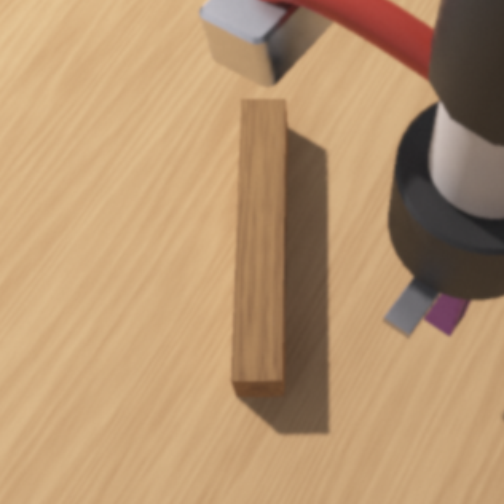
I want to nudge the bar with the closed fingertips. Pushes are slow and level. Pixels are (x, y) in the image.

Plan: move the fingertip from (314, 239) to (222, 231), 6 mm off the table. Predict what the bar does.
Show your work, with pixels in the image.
In the image, it goes mostly left.
The center of mass is at (262, 241). Projected to the push's height, it's at (263, 248).
The push's line passes above the center of mass.
Pushing left, above the center of mass, turns it counterclockwise.
Answer: It slides, and turns counterclockwise by about 30° (seen from above).
